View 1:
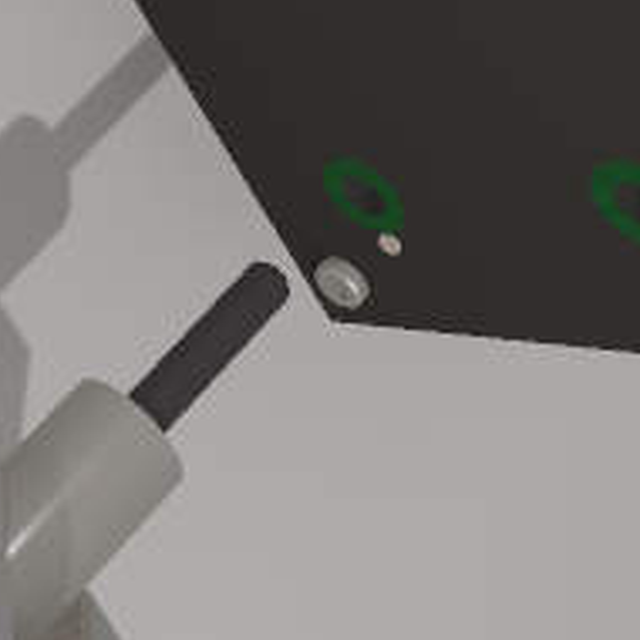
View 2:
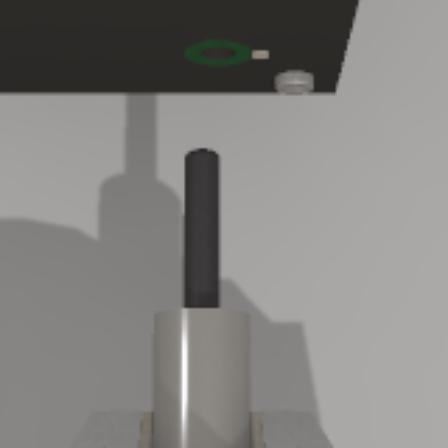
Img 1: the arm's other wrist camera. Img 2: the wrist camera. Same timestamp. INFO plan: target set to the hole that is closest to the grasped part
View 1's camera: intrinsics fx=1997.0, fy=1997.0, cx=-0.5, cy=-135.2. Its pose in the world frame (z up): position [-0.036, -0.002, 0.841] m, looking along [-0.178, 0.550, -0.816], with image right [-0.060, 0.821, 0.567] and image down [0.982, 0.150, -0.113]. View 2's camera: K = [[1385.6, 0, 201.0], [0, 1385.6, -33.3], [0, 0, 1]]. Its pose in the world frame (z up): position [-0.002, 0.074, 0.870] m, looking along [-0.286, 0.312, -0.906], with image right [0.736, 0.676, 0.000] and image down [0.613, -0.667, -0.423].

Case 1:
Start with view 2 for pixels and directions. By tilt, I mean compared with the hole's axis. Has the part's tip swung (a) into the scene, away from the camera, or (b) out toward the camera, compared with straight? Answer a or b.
b

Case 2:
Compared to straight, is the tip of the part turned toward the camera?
Yes

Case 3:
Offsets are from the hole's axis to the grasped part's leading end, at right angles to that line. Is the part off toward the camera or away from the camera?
toward the camera

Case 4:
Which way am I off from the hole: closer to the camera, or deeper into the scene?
Closer to the camera.

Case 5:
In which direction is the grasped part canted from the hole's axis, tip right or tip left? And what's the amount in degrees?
0°

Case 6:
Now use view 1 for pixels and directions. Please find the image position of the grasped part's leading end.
(274, 276)

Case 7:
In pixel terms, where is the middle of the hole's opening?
(363, 196)

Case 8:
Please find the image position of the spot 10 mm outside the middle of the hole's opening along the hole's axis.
(295, 275)

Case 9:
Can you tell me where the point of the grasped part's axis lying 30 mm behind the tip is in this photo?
(22, 546)

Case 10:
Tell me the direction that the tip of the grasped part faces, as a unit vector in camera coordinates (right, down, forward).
[0.68, -0.56, 0.48]

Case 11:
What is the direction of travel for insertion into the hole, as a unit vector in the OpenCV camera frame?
[0.65, -0.55, 0.53]

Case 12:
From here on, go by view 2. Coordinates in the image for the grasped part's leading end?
(202, 152)

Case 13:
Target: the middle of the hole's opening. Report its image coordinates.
(218, 53)

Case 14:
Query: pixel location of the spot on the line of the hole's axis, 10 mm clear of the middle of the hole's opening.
(218, 134)

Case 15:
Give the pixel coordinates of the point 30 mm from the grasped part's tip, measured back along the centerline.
(201, 432)

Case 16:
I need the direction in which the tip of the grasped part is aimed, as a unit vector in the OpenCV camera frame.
[0.00, -0.93, 0.37]

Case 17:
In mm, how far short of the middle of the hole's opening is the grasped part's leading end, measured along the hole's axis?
12 mm

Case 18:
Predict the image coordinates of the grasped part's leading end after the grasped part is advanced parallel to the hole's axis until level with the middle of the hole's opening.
(202, 51)

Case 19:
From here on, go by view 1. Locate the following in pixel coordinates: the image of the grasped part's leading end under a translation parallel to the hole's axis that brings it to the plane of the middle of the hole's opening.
(358, 179)
